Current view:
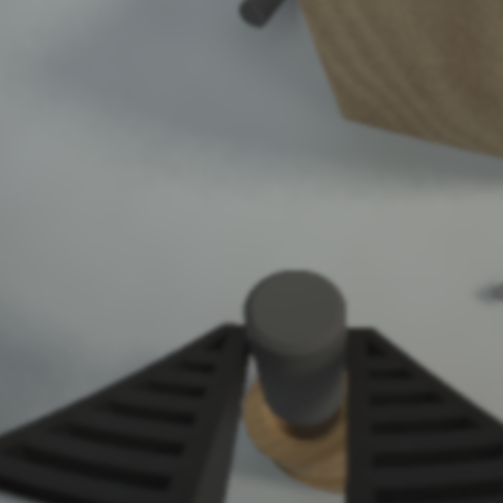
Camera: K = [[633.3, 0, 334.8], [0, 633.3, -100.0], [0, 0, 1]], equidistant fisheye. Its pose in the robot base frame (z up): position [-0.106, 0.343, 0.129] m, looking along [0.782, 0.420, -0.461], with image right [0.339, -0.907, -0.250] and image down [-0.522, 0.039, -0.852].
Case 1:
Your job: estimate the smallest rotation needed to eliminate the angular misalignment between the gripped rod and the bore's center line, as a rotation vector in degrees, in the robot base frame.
[-13, -8, 0]

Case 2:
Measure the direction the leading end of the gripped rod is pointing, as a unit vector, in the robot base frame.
[-0.14, 0.22, -0.97]

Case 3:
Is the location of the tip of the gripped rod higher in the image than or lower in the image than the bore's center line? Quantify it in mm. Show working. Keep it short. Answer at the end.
Leading end at x=303, y=392, bore at x=304, y=407
Gap along the axis ≈ 20.9 mm
Pushed straight in, it lands at x=331, y=417
Its miss has a component of 10.6 px toward the bottom of the picture
Scale that way ≈ 3.97 px/mm
Offset = 10.6 / 3.97 = 2.7 mm
=> lower, 2.7 mm

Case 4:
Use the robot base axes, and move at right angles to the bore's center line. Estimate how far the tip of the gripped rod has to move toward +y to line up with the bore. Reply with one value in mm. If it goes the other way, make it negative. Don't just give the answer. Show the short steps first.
Move to the right ≈ -6.1 mm, along [0.35, -0.94, 0.00]
Move toward the bottom of the picture ≈ -2.7 mm, along [-0.94, -0.35, 0.00]
y: -6.1 × -0.94 + -2.7 × -0.35 = 6.7 mm
=> 6.7

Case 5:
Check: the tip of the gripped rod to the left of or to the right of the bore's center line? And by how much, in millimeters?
right, 6.1 mm

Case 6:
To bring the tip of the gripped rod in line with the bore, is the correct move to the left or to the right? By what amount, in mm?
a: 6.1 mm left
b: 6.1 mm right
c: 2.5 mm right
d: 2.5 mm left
a

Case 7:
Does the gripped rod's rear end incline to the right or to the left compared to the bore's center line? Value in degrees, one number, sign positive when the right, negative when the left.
15

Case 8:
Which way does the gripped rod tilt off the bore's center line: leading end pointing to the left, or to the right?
left

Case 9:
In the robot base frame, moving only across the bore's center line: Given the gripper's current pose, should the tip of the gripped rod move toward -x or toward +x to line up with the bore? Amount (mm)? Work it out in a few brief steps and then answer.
Move to the right ≈ -6.1 mm, along [0.35, -0.94, 0.00]
Move toward the bottom of the picture ≈ -2.7 mm, along [-0.94, -0.35, 0.00]
x: -6.1 × 0.35 + -2.7 × -0.94 = 0.4 mm
=> +x, 0.4 mm

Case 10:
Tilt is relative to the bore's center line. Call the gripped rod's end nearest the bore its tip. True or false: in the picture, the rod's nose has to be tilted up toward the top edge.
True

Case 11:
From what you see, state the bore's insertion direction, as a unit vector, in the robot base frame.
[0.00, 0.00, -1.00]

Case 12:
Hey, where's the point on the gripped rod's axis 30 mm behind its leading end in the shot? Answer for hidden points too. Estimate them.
x=296, y=329

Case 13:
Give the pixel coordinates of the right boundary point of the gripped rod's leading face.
x=336, y=393

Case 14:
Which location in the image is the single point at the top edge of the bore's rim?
x=305, y=377

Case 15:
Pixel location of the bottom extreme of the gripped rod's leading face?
x=302, y=421

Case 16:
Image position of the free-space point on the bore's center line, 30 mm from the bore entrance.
x=257, y=366

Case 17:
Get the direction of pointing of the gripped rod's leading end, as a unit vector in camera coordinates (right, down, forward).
[-0.01, 0.91, 0.43]

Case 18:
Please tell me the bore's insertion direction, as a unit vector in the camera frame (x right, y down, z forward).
[0.25, 0.85, 0.46]
